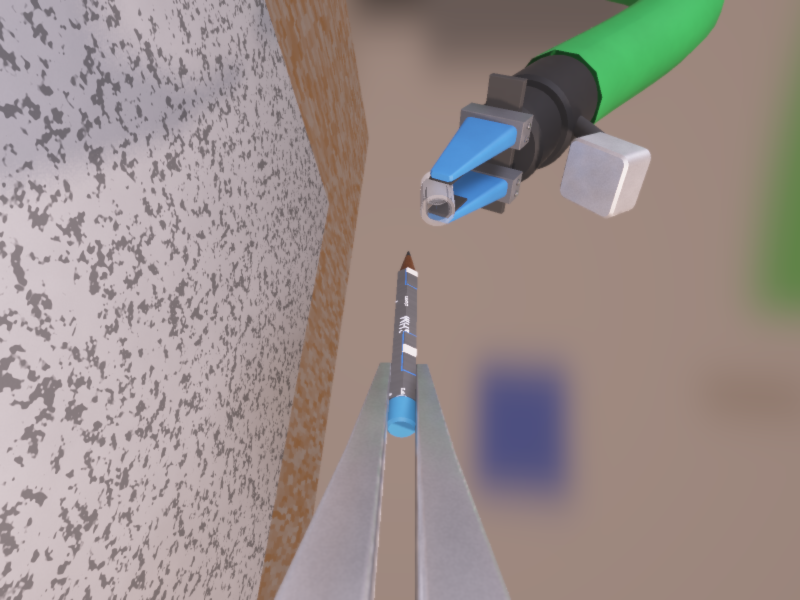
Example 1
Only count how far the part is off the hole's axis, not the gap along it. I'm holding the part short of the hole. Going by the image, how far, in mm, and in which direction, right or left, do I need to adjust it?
15.3 mm, right
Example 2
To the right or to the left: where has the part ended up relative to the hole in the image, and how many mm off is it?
To the left, 15.3 mm
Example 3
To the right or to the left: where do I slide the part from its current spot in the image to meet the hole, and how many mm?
To the right, 15.3 mm
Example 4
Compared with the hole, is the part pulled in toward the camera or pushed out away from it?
Pushed out
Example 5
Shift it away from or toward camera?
Toward
